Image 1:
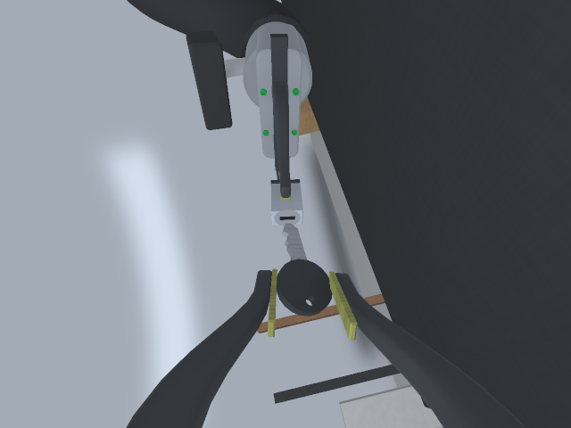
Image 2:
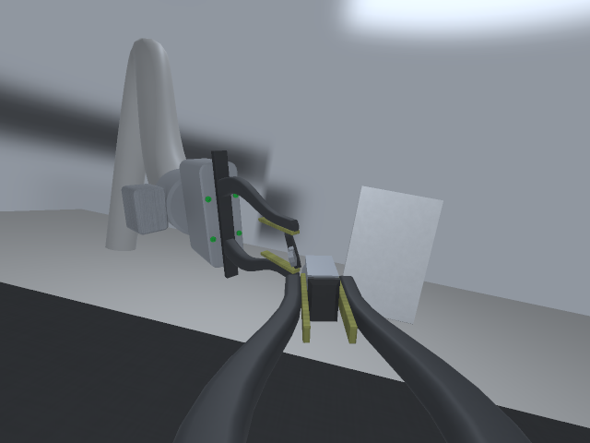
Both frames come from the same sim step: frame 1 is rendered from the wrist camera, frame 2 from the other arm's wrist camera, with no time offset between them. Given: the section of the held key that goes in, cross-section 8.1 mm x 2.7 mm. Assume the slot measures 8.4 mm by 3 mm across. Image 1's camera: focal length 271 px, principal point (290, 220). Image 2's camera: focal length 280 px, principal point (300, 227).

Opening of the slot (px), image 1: (287, 218)
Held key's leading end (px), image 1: (287, 224)
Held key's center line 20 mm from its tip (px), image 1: (297, 261)
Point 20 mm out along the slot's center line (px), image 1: (289, 249)
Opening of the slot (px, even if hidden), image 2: (317, 273)
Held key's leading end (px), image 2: (291, 259)
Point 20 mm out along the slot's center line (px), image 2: (314, 257)
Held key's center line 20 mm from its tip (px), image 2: (292, 252)
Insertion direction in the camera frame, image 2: [0.02, 0.25, -0.97]
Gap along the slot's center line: 13.5 mm
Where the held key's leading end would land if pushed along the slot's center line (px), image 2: (291, 271)
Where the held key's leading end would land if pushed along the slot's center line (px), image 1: (286, 203)

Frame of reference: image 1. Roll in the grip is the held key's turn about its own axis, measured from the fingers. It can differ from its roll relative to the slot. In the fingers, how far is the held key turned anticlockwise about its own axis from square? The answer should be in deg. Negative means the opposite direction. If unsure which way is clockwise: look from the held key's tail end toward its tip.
-16

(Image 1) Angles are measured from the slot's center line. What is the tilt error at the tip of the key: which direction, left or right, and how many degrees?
Left, 10°

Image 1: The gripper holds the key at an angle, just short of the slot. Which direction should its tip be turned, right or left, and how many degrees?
Right, 10 degrees

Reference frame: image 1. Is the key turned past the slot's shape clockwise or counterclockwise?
clockwise

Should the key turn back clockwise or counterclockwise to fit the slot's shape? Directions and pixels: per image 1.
counterclockwise

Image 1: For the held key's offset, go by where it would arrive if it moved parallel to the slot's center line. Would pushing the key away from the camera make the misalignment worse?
No

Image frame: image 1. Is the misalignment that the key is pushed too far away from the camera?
No

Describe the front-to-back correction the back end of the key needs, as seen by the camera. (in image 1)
Leaning toward the camera

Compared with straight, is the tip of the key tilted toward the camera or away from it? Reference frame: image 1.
The tip is tilted 2° toward the camera.

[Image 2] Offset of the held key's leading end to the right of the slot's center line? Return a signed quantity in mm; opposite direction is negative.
-11.4

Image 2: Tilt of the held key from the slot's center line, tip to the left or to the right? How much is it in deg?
0°
